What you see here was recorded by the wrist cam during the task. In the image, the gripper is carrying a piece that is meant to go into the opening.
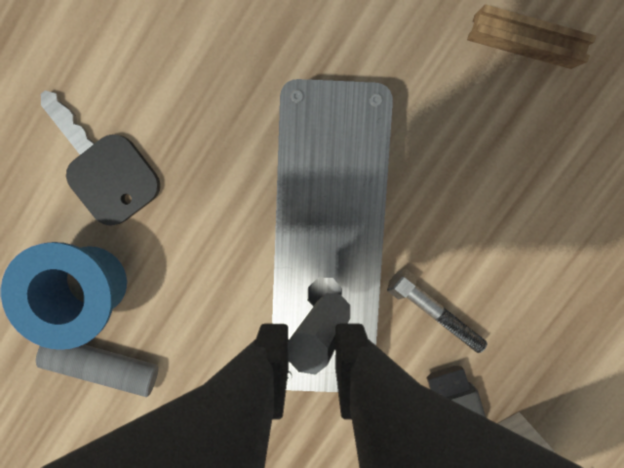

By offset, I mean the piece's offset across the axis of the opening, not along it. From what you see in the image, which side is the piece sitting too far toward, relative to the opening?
The right
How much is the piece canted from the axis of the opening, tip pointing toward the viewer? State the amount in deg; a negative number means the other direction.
2.7
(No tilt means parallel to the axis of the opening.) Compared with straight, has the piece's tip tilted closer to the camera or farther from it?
Closer to the camera.
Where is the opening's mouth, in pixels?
(324, 294)
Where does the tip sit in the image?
(333, 309)
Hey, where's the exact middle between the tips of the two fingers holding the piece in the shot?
(312, 347)
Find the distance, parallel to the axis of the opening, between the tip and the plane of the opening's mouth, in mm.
18.0 mm
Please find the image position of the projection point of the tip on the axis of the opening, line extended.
(326, 311)
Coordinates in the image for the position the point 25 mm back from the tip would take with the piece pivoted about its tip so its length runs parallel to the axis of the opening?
(339, 343)
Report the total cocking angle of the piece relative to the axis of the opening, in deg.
17.4°
